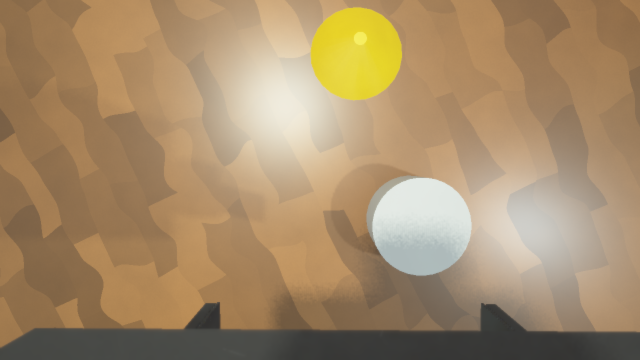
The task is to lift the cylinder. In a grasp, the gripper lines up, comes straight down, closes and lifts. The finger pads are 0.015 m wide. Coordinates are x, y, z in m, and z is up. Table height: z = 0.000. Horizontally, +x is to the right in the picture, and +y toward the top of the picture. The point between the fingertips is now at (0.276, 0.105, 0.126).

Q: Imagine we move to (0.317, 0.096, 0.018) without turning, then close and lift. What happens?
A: It slips out as the fingers close.

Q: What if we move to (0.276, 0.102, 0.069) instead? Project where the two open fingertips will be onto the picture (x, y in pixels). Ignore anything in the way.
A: (252, 280) and (433, 281)

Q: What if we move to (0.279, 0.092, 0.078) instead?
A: (254, 305) and (445, 306)
